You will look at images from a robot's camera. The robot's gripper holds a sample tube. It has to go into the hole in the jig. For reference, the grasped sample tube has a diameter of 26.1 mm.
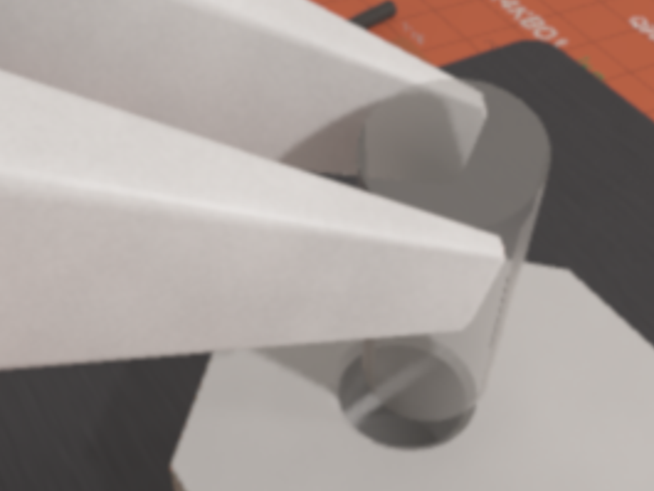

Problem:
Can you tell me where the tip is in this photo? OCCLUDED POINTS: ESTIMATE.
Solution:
(427, 364)
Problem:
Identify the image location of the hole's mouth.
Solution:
(403, 388)
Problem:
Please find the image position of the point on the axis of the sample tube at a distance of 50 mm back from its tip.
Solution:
(446, 206)
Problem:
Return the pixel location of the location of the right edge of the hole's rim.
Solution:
(467, 402)
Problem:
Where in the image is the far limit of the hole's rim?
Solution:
(413, 341)
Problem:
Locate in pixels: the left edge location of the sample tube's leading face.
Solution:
(370, 354)
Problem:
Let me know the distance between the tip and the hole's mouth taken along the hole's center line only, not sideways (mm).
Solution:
8.0 mm
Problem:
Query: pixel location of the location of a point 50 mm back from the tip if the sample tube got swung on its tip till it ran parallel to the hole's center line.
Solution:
(474, 159)
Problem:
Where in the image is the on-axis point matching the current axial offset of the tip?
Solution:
(407, 364)
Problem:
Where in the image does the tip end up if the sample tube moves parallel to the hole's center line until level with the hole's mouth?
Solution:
(421, 388)
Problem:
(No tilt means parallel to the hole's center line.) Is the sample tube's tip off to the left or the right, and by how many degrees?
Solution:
The right, 3°
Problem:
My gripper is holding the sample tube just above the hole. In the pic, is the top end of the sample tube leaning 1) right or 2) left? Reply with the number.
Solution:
2
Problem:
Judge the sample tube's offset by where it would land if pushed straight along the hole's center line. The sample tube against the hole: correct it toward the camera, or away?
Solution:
toward the camera
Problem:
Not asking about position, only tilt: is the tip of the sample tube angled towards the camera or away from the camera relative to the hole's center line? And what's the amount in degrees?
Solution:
Away, 12°
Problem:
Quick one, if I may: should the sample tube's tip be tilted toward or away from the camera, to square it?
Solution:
Toward
